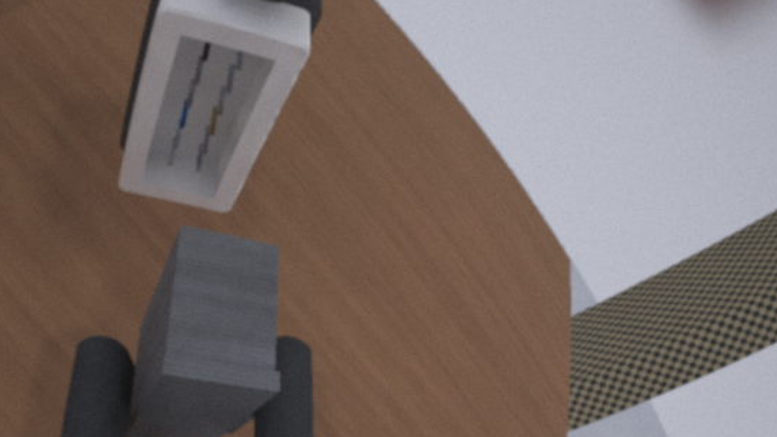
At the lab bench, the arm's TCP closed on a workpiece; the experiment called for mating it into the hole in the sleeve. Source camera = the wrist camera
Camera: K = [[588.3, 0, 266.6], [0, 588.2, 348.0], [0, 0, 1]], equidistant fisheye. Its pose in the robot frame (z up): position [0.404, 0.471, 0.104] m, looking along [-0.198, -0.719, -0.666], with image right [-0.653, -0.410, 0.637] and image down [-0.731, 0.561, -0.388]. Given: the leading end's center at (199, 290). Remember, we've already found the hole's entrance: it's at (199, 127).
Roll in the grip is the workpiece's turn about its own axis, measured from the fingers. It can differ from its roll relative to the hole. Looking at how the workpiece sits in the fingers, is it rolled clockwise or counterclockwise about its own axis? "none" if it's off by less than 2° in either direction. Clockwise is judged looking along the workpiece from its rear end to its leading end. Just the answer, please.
clockwise
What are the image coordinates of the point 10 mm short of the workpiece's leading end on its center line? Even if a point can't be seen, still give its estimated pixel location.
(192, 364)
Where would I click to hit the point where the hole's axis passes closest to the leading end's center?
(178, 252)
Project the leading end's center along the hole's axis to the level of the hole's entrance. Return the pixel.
(214, 170)
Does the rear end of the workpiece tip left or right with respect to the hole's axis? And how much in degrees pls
1.3° right
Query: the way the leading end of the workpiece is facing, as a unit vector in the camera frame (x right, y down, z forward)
[0.04, -0.93, 0.38]
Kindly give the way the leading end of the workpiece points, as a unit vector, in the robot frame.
[0.58, -0.81, 0.13]
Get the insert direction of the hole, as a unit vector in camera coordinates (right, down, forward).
[0.05, -0.91, 0.40]
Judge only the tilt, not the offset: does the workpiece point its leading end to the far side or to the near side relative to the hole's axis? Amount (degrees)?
1.2° to the near side
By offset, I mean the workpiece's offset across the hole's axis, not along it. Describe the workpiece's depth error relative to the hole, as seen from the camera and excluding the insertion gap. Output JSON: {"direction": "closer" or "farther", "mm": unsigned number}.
{"direction": "farther", "mm": 8.4}
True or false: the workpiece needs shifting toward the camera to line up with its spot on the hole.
True
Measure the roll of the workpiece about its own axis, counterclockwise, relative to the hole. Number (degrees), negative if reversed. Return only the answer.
-1.2
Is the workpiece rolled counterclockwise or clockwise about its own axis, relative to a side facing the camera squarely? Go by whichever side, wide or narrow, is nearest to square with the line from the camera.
clockwise
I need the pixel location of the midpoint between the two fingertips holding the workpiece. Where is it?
(193, 353)
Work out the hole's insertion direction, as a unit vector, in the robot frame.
[0.55, -0.82, 0.12]
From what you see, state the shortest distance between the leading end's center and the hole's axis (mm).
9.0
